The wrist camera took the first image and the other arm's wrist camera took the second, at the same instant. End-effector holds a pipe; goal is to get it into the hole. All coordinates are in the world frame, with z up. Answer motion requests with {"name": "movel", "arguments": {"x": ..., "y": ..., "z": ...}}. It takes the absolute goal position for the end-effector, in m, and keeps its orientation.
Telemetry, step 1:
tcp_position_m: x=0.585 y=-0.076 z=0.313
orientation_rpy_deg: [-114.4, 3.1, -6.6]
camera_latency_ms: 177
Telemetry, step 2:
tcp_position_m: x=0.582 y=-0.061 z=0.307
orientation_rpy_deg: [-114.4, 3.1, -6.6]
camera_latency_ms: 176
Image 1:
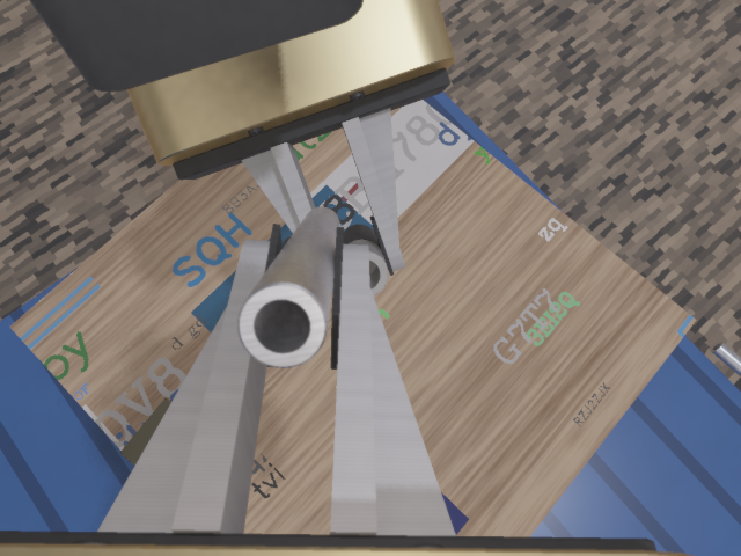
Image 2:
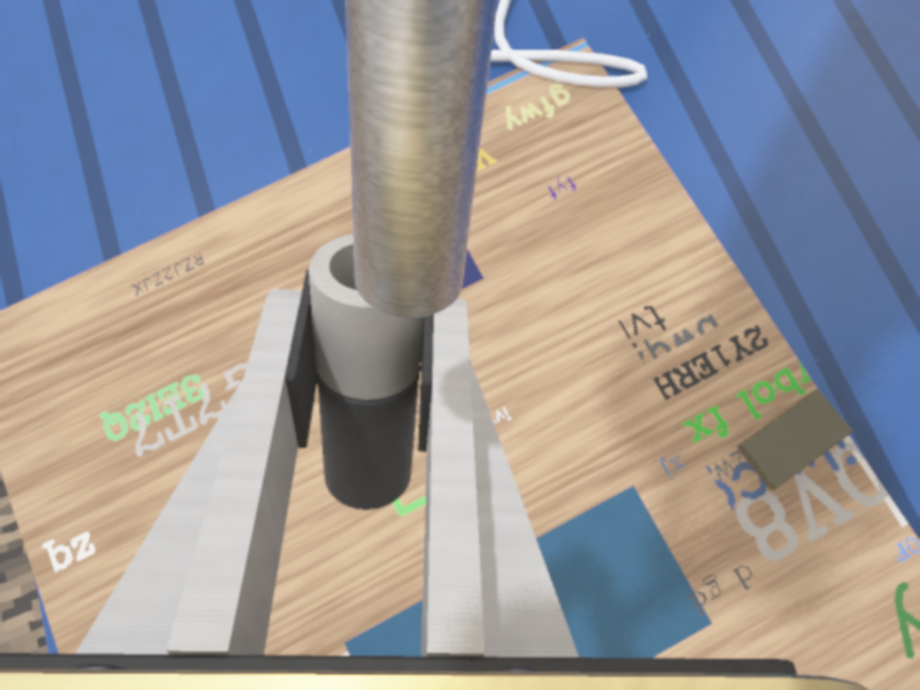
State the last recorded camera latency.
176 ms
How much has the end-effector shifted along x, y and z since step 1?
x=-0.003 y=0.015 z=-0.006
